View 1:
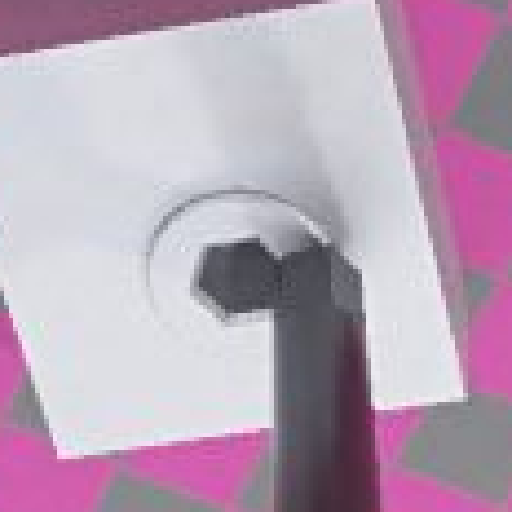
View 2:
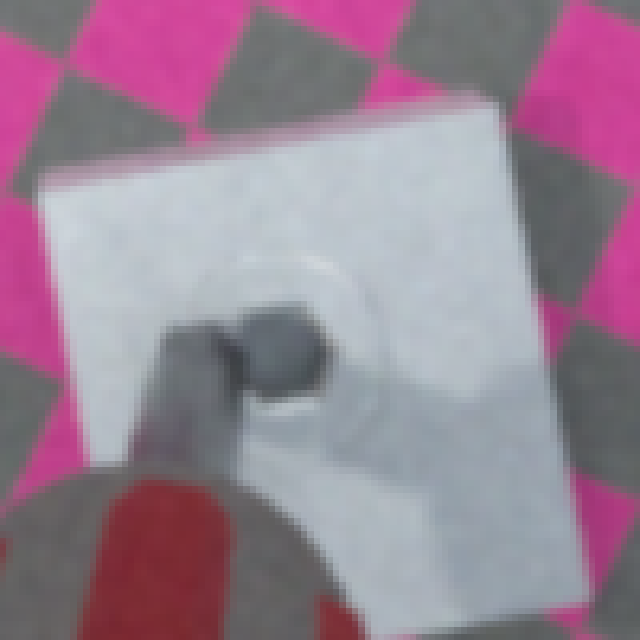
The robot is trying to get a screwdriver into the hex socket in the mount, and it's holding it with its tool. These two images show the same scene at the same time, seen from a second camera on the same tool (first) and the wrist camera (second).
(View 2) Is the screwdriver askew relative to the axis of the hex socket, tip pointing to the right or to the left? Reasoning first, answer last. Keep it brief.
Tip at [199, 365]
50 mm back along its center line: [159, 599]
If it were straight, that would be at [229, 518]
The difference has a component of 69.8 px to the left
At about 18.77 px/mm, that's 69.8 / 18.77 = 3.7 mm
Its back end leans asin(3.7 / 50) = 4° that way, so its tip points to the right
=> right

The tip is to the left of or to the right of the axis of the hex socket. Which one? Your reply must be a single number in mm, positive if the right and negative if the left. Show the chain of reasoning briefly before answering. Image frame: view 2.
Tip at [199, 365], hex socket at [279, 358]
Gap along the axis ≈ 0.5 mm
Pushed straight in, it lands at [199, 364]
Its miss has a component of 80.2 px to the left
Scale that way ≈ 14.32 px/mm
Offset = 80.2 / 14.32 = 5.6 mm
=> -5.6

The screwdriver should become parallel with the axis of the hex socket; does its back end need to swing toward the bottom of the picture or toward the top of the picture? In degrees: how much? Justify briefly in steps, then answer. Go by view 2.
Tip at [199, 365]
50 mm back along its center line: [159, 599]
If it were straight, that would be at [229, 518]
The difference has a component of 81.7 px toward the bottom of the picture
At about 18.78 px/mm, that's 81.7 / 18.78 = 4.4 mm
Its back end leans asin(4.4 / 50) = 5° that way, so its tip points toward the top of the picture
=> 5 degrees up

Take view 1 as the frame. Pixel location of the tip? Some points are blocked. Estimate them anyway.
[316, 281]

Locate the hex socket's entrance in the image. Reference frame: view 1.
[242, 282]

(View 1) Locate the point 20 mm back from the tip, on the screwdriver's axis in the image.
[323, 416]

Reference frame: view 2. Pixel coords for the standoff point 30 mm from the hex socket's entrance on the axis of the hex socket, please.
[308, 439]

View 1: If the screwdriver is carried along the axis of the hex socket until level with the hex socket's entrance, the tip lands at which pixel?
[316, 278]
